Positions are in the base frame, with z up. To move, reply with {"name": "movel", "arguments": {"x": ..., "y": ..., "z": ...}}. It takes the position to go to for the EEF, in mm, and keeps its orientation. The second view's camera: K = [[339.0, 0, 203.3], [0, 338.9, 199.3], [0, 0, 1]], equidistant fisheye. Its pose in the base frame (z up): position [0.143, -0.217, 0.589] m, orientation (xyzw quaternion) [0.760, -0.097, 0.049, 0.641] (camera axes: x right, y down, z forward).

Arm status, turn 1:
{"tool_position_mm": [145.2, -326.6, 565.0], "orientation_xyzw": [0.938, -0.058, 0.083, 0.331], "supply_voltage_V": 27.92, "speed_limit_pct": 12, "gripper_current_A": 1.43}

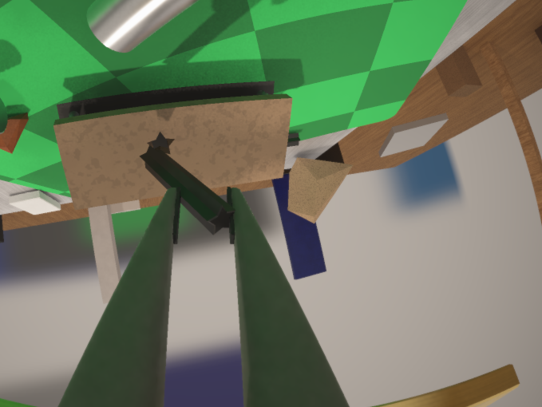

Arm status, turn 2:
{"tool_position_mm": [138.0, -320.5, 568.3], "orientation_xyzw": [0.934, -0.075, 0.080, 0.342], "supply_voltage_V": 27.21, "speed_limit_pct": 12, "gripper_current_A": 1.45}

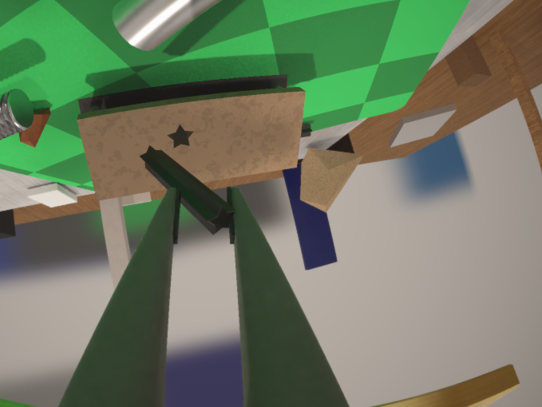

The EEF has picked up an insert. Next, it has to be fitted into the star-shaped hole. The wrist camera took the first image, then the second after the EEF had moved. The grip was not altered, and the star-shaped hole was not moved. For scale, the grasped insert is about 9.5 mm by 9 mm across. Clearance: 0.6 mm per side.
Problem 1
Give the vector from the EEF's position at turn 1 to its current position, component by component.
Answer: [-7.2, 6.1, 3.3]
